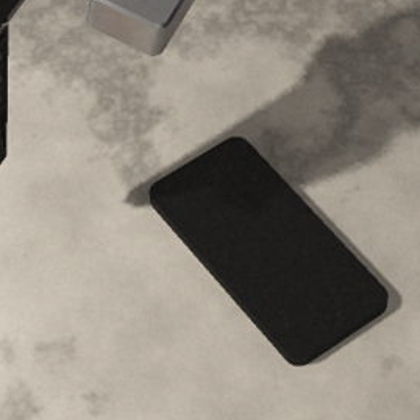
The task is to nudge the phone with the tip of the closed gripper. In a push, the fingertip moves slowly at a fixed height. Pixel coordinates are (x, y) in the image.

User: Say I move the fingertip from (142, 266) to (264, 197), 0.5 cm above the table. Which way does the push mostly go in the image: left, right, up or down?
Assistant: right

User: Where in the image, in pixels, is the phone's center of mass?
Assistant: (266, 246)

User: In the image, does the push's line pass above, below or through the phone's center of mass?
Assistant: Above it

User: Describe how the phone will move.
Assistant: It slides, and turns clockwise by about 35° (seen from above).
